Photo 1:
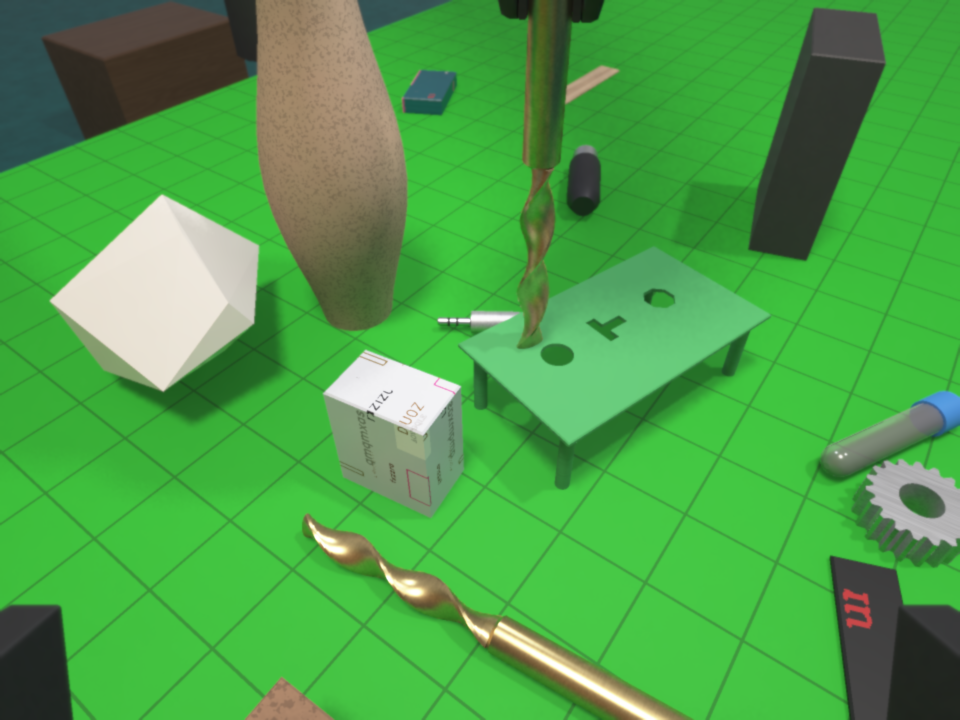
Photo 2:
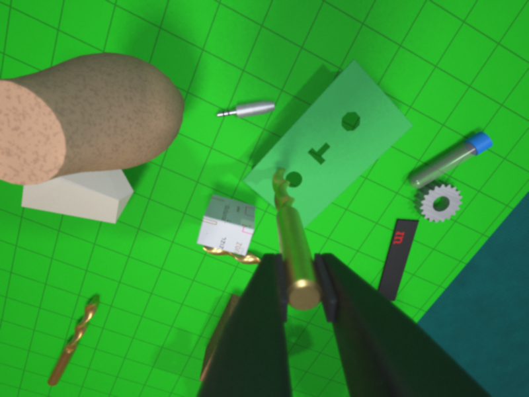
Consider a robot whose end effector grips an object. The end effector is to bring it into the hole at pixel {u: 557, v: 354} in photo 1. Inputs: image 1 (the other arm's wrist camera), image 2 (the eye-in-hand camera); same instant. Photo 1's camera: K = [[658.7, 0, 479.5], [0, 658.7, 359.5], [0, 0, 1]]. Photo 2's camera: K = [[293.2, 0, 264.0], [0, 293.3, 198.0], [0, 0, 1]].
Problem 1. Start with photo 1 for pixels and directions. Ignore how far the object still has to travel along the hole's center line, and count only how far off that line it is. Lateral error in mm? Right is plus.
-9.5 mm

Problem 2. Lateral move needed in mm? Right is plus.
9.5 mm

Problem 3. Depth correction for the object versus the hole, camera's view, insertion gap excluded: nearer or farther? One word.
nearer

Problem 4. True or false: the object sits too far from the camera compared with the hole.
True

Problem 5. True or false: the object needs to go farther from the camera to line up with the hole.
False
